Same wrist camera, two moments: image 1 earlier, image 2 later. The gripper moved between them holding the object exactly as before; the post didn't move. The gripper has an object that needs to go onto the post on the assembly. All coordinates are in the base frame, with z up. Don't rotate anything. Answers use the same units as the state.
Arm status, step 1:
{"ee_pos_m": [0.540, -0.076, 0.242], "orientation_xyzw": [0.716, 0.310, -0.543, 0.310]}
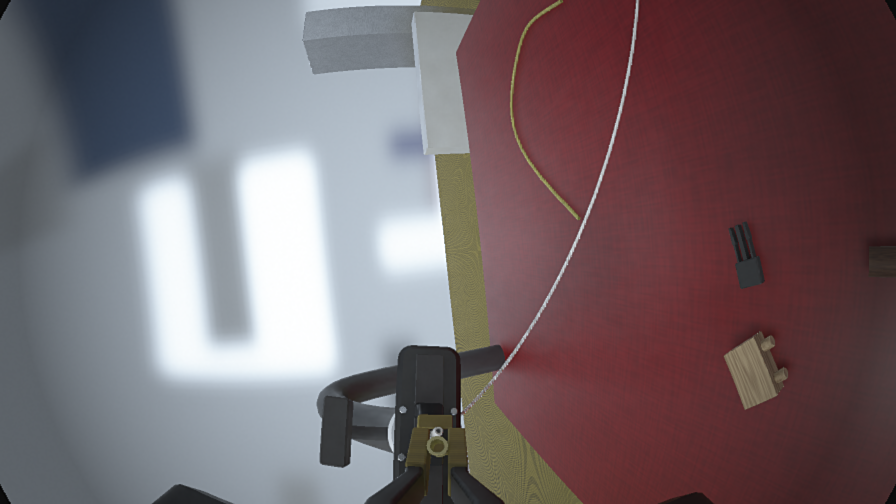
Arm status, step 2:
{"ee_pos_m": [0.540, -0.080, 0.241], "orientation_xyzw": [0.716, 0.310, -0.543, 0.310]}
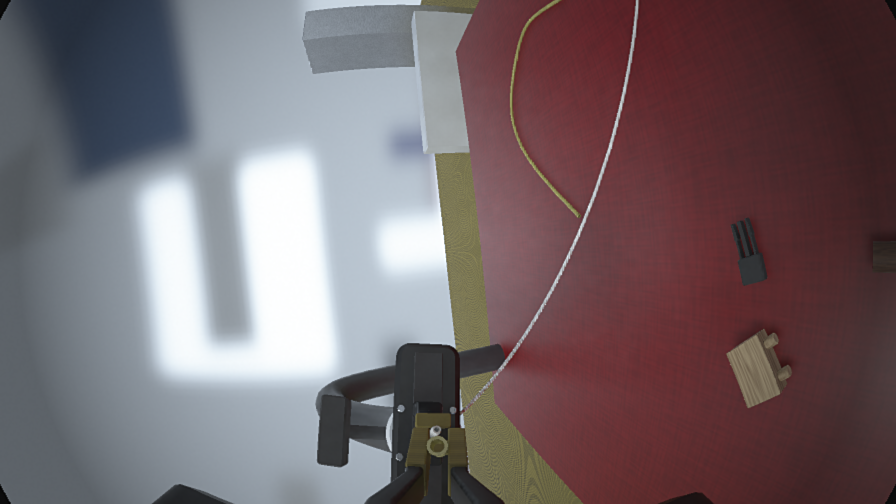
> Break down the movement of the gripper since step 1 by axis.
[0.000, -0.004, -0.001]
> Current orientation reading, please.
[0.716, 0.310, -0.543, 0.310]
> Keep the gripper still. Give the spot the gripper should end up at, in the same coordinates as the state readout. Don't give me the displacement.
[0.540, -0.080, 0.241]
